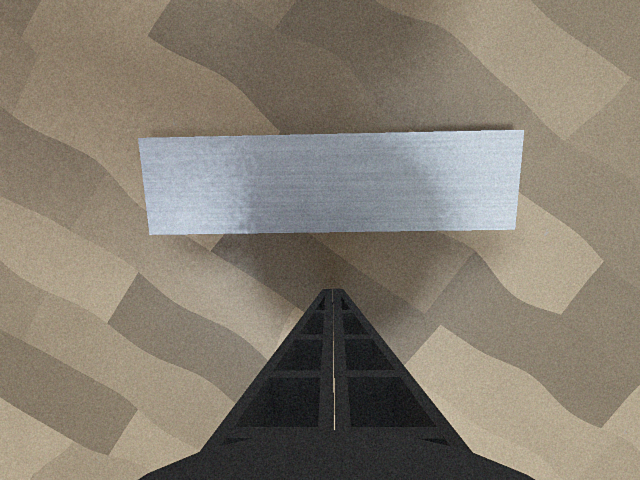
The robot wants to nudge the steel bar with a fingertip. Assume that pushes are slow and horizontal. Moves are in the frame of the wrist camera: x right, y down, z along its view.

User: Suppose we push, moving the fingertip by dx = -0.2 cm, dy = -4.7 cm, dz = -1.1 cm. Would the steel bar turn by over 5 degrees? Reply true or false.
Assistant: false
